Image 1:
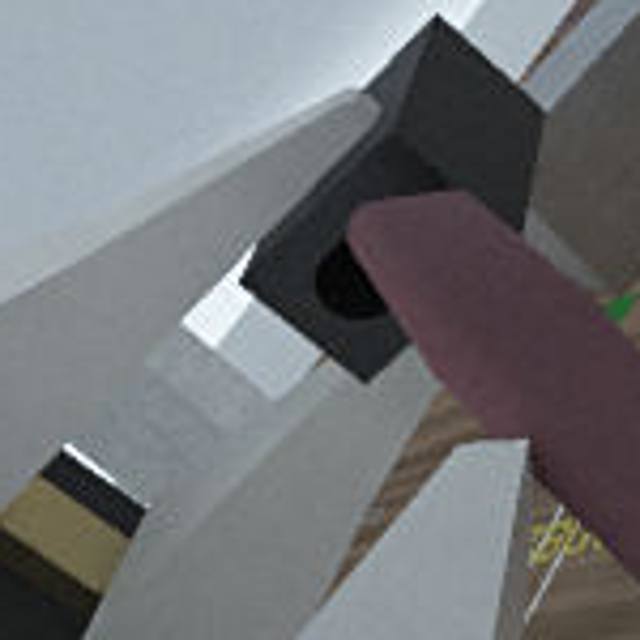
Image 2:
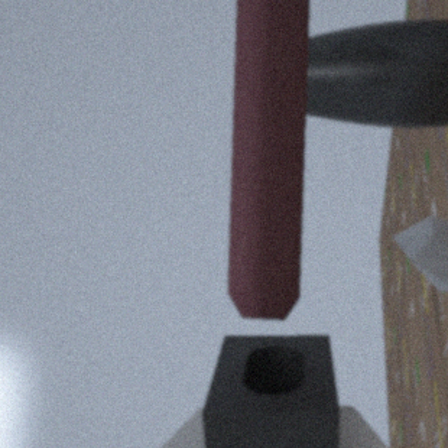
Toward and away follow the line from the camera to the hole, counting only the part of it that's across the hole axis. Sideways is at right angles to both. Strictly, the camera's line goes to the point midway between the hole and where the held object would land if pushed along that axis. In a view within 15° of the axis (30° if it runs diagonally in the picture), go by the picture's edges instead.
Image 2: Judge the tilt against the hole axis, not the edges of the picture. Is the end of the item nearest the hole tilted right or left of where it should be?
left
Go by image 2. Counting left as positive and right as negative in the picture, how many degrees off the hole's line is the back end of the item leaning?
-4°
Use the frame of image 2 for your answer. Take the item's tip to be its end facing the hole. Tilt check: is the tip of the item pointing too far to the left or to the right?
left
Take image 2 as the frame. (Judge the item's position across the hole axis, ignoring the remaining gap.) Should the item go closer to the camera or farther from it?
Closer
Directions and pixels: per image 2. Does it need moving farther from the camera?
No.
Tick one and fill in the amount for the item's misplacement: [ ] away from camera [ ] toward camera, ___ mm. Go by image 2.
Away from camera, 9.1 mm
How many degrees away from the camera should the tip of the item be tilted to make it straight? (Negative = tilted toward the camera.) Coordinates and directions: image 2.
24°
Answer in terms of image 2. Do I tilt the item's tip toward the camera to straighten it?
No.
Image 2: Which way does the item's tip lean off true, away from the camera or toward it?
Toward
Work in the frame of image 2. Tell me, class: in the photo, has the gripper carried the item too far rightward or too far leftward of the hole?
It has carried it too far leftward.
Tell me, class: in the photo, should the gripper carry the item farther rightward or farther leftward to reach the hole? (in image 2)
It should carry it farther rightward.
